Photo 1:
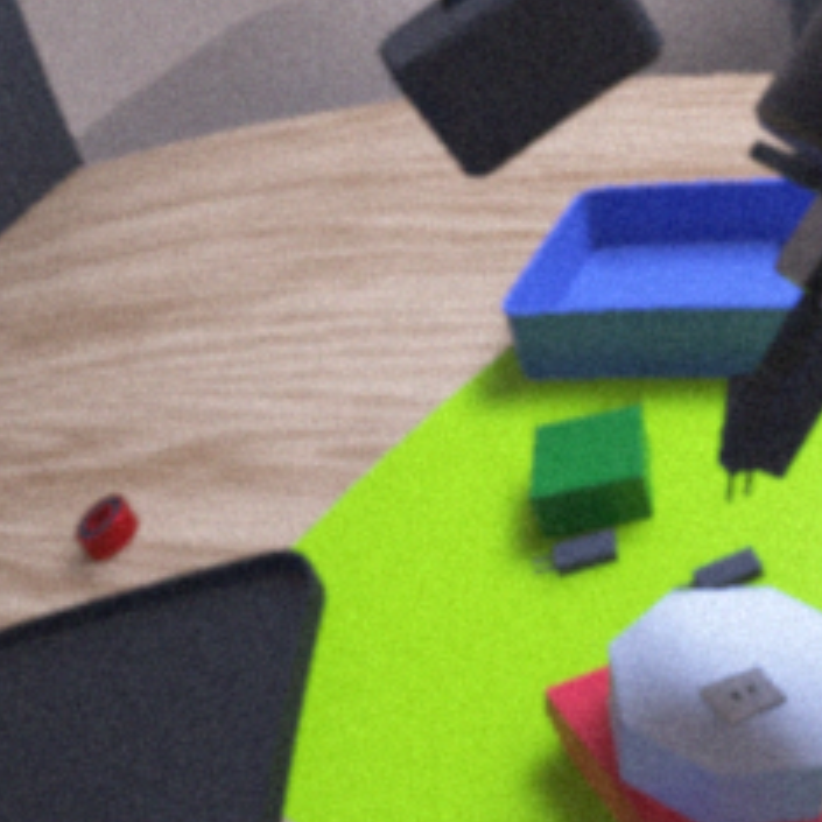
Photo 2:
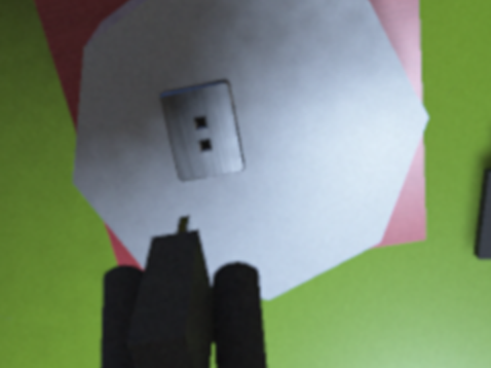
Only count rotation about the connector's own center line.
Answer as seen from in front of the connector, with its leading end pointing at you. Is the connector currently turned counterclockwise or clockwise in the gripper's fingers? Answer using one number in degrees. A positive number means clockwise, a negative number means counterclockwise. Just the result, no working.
11
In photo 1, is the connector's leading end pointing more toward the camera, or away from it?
Away
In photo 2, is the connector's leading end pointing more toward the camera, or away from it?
Away
